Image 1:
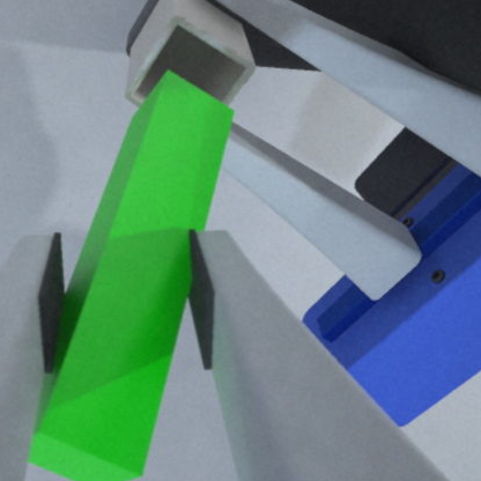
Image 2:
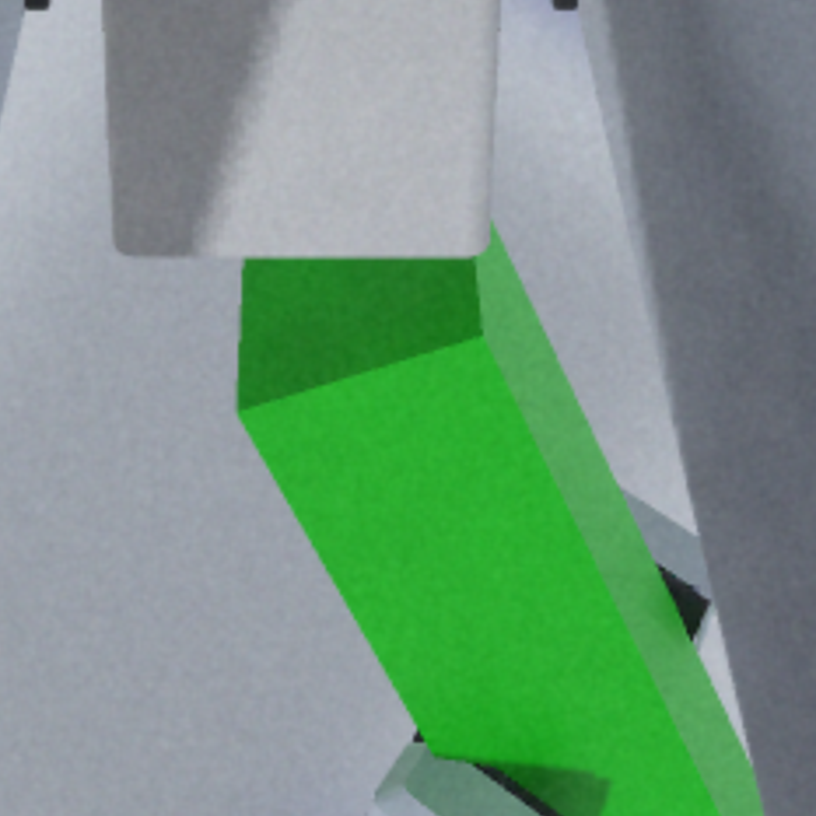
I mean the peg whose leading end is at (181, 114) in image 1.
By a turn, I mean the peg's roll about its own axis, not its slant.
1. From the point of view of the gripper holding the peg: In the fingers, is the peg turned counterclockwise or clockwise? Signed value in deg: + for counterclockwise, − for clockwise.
-28

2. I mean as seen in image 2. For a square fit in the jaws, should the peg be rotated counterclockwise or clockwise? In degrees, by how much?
Clockwise, 28 degrees

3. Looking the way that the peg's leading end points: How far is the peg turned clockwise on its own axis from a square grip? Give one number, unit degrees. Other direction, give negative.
28
